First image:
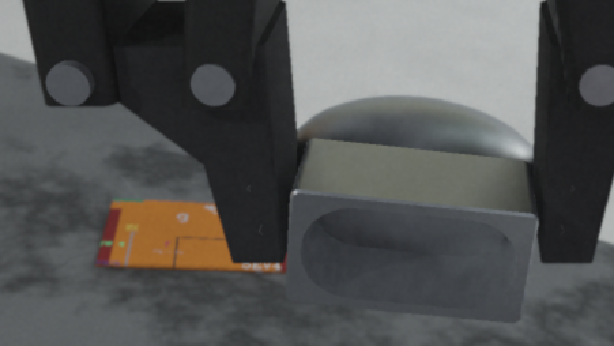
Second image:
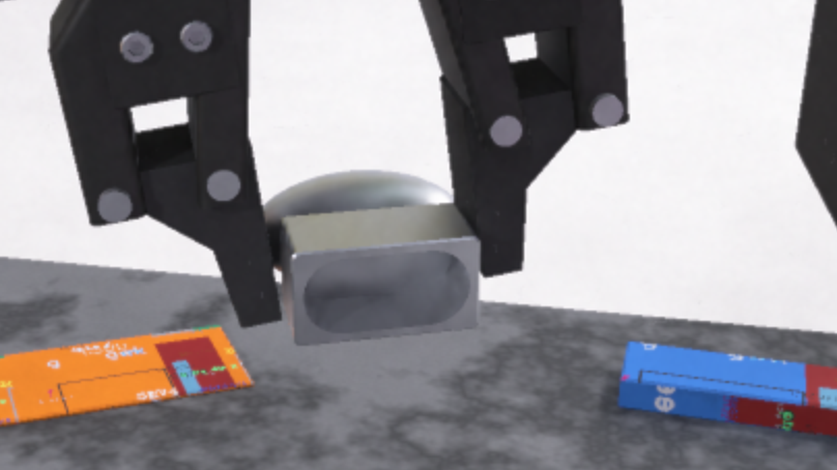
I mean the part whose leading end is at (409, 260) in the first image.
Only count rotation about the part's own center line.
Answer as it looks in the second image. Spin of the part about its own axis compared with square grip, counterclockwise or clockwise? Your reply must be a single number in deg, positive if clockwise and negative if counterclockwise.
7
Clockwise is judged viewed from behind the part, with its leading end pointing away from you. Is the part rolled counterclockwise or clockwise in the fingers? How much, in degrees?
Counterclockwise, 7°
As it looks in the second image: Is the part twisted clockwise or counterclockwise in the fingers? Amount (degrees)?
Clockwise, 7°
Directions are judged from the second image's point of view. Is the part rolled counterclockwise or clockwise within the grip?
Clockwise
